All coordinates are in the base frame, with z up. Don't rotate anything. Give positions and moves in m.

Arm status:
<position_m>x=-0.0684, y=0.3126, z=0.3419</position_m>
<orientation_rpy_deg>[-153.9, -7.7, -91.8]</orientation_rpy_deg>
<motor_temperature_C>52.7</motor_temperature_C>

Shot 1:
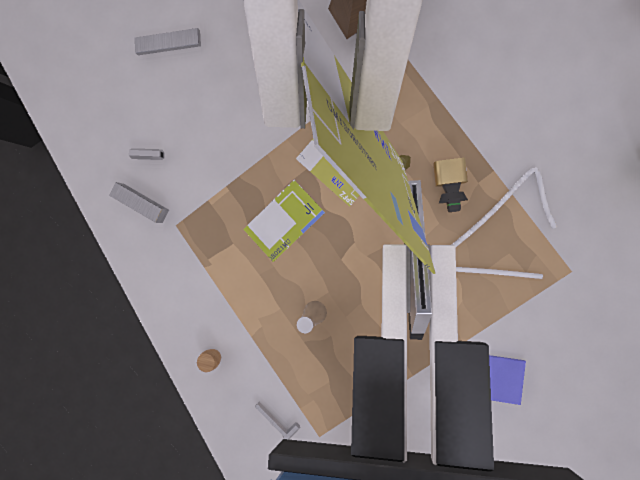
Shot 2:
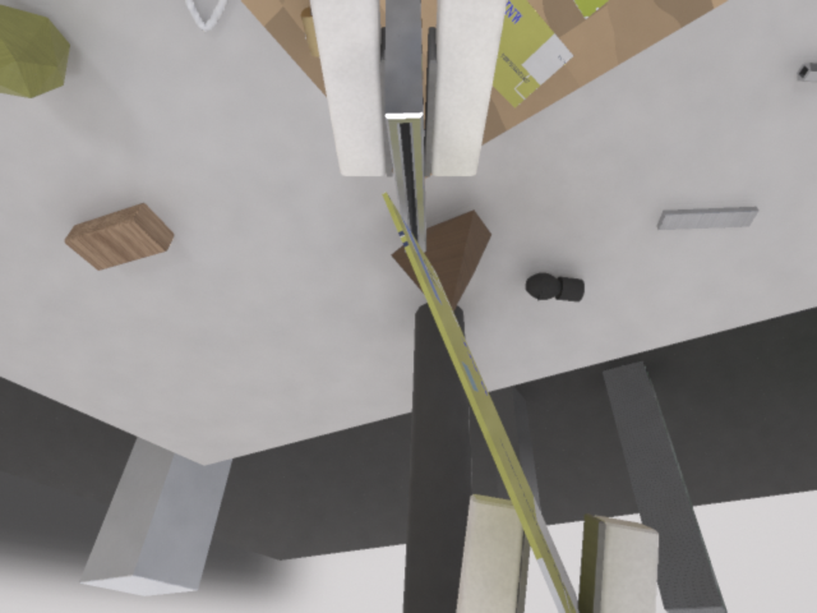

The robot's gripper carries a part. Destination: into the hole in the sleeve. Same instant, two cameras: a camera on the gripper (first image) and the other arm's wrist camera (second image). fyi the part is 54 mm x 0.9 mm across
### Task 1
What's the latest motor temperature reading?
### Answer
52.7 C
